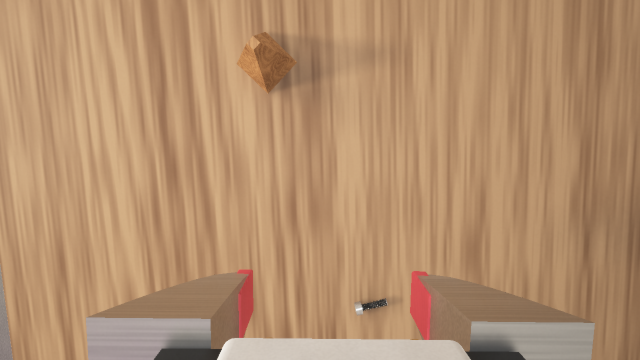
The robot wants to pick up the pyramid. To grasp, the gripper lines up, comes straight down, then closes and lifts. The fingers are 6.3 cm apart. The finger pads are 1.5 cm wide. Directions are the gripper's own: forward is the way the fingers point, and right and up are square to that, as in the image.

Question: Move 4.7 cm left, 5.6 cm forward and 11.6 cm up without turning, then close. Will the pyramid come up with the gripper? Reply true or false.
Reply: false
